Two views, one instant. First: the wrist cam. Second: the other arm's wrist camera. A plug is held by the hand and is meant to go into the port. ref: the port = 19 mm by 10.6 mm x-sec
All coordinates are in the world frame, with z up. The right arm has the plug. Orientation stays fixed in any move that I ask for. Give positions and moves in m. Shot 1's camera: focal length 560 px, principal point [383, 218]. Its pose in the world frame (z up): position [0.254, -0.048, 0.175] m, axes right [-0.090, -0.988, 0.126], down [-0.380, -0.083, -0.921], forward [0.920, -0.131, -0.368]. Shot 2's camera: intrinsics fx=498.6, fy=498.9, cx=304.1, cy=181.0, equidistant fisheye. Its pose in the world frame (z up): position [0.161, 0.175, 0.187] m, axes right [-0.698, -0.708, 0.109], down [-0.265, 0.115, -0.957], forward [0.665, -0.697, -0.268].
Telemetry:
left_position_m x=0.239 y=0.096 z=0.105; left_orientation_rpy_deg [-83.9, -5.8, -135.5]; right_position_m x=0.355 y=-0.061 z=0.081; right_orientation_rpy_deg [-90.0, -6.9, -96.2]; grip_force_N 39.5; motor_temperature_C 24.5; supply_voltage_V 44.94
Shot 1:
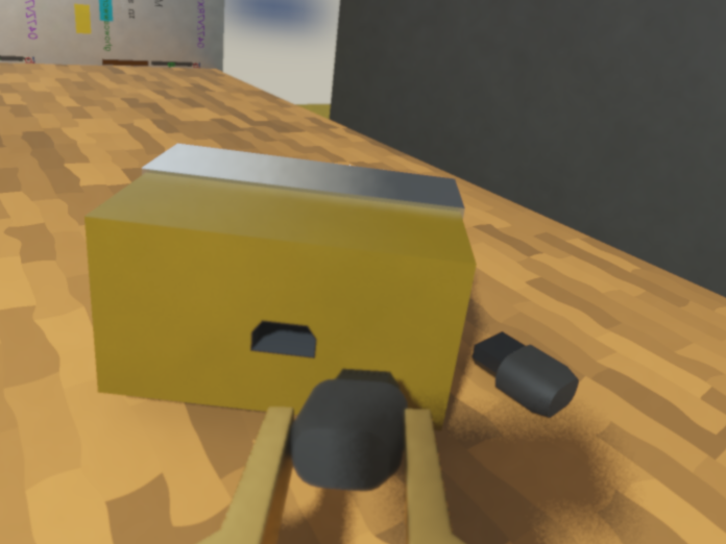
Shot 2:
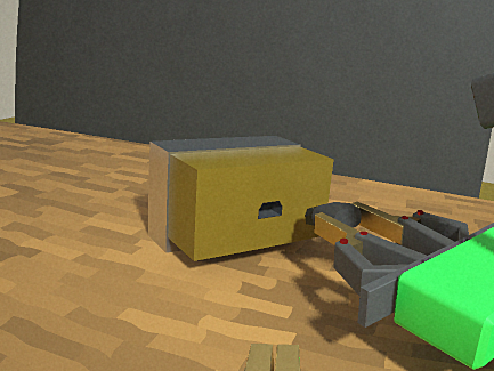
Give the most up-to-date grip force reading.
39.5 N

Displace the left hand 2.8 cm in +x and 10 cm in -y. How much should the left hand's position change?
x=0.028 y=-0.100 z=0.000

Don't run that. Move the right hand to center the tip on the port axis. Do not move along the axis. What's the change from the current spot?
x=0.003 y=0.026 z=0.000
